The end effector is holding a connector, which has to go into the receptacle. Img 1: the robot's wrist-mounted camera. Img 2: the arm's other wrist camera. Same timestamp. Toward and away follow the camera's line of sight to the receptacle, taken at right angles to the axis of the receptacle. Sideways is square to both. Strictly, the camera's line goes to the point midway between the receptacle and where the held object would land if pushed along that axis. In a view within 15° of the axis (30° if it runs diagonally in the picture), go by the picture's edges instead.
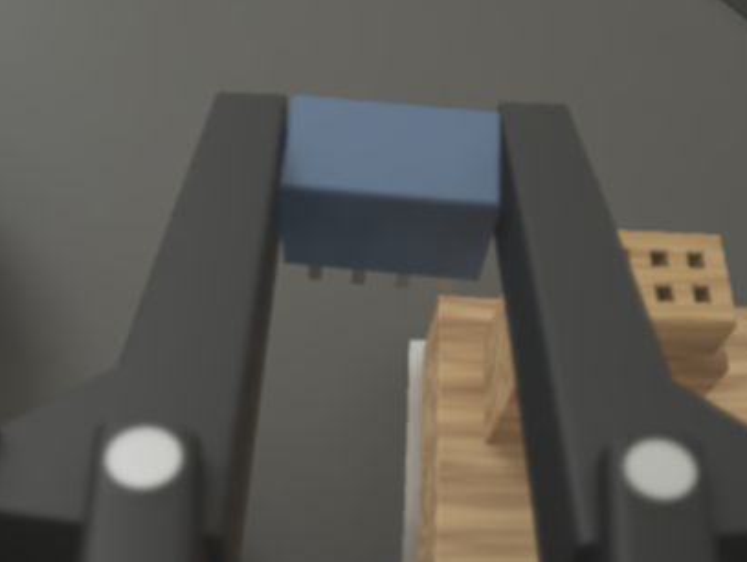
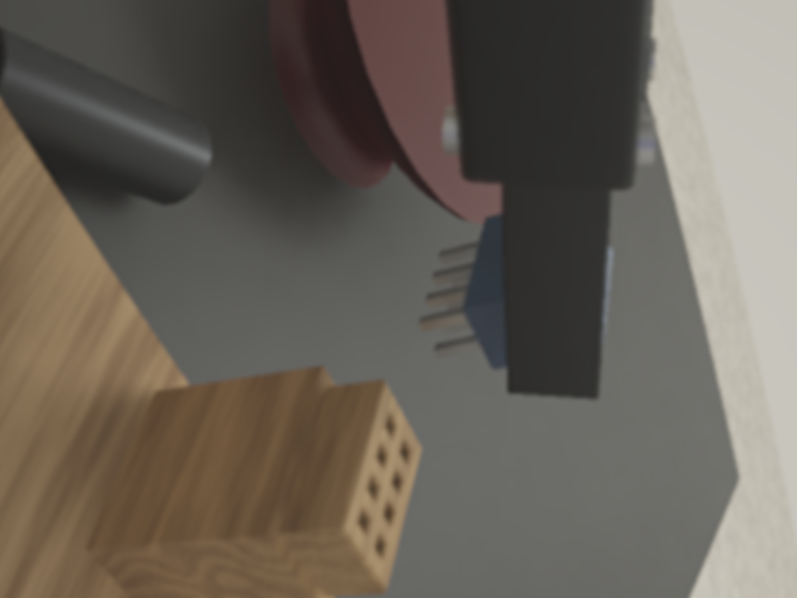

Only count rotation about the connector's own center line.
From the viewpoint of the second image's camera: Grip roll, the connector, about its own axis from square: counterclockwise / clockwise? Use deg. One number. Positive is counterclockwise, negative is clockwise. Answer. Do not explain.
-4

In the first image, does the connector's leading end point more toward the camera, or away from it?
Away

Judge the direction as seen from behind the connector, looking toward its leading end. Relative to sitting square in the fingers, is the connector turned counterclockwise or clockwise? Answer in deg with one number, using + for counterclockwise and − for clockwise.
-4
